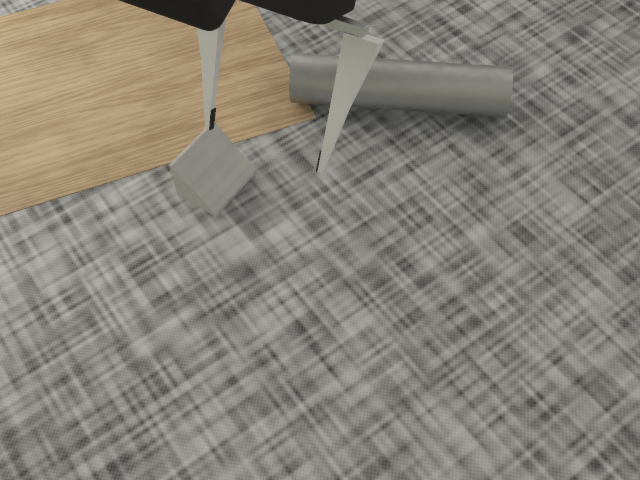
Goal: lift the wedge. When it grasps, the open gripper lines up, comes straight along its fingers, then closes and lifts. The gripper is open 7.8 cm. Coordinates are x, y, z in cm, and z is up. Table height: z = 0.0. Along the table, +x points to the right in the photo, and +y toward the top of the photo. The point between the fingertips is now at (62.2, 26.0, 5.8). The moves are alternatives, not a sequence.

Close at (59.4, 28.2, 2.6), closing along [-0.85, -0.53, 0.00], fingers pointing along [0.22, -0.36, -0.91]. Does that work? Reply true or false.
false

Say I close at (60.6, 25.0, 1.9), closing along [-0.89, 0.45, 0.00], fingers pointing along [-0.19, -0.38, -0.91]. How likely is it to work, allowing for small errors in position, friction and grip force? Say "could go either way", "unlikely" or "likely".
unlikely

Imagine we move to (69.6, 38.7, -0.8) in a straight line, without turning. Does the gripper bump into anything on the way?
Yes.
